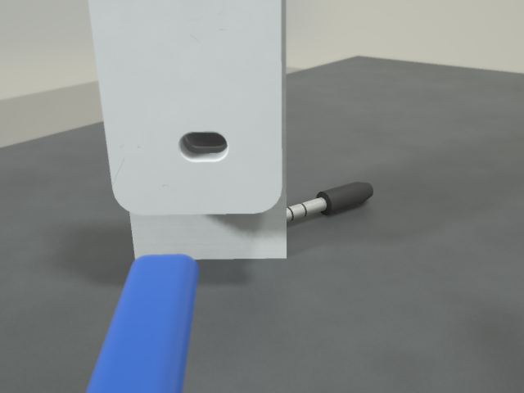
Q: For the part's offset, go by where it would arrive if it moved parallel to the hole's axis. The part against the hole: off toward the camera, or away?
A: away

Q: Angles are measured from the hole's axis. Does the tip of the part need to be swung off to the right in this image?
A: Yes.

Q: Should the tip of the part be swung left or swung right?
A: It should be swung right.
